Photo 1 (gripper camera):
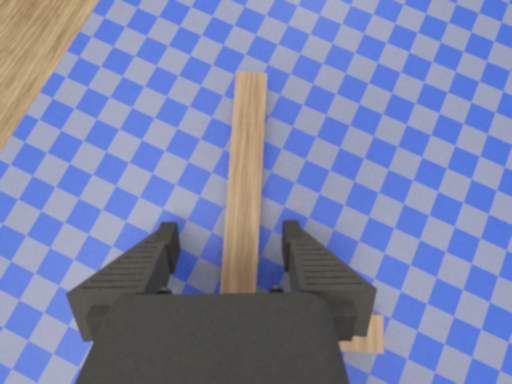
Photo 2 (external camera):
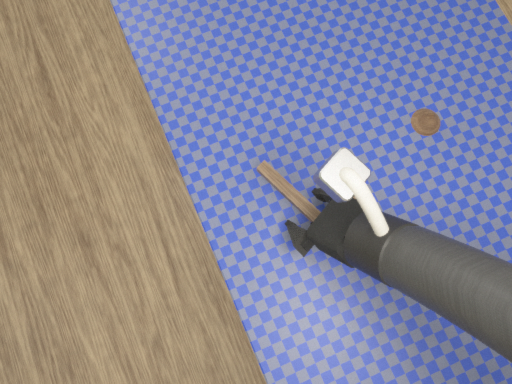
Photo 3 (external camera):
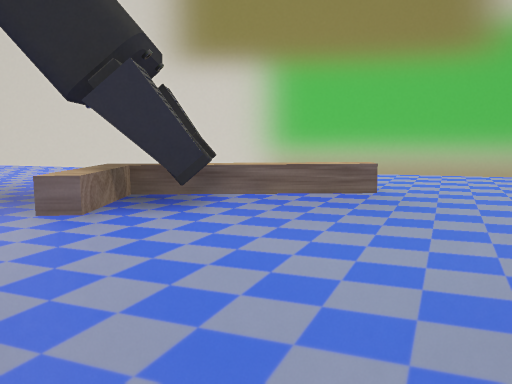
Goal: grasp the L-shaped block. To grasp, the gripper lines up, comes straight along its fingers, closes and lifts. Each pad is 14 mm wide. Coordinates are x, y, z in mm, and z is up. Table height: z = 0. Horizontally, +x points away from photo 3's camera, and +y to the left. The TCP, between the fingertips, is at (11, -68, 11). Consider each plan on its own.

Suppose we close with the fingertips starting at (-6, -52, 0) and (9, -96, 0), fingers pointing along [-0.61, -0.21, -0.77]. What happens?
A finger hits the L-shaped block on the way in.

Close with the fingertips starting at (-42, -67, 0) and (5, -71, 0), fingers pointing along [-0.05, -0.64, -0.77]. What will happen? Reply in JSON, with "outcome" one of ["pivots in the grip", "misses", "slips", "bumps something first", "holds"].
{"outcome": "bumps something first"}

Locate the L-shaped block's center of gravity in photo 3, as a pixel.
(197, 180)

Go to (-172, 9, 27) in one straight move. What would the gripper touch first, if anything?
The L-shaped block

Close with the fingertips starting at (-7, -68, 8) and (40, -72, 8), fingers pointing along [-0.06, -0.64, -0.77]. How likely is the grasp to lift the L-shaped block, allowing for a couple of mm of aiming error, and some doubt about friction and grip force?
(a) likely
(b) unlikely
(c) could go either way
a

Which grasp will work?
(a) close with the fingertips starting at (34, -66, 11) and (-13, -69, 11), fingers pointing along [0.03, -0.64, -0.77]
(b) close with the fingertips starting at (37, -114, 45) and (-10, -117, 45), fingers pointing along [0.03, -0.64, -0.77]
(a)
